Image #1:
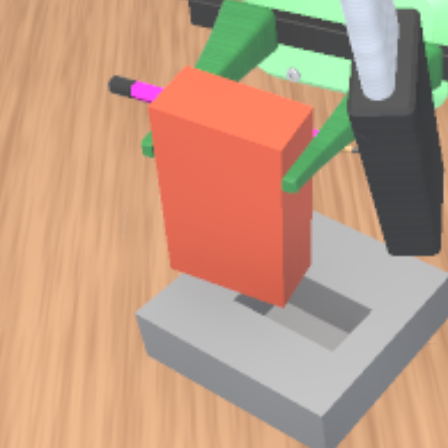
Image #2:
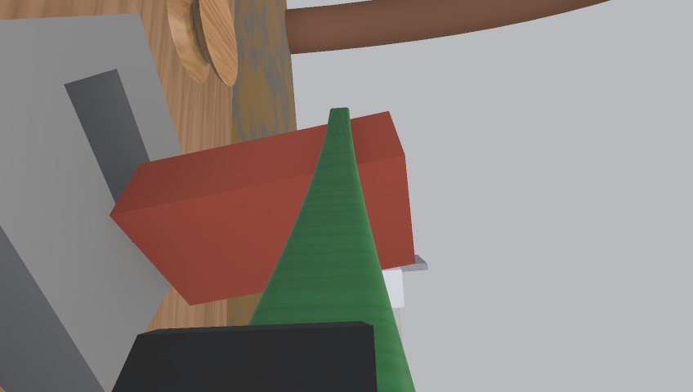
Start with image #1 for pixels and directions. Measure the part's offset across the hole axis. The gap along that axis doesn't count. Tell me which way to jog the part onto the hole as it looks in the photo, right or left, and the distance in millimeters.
Right, 16 millimeters
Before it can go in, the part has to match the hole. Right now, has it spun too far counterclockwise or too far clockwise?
counterclockwise
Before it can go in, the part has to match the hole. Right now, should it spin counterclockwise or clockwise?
clockwise
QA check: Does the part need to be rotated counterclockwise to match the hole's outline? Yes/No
No
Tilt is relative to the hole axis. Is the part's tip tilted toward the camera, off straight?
No.
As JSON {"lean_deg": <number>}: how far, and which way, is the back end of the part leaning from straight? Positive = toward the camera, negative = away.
{"lean_deg": 5.7}
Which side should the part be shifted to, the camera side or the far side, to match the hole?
The camera side, 18 mm.
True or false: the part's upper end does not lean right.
false
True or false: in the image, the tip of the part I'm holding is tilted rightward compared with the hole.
False
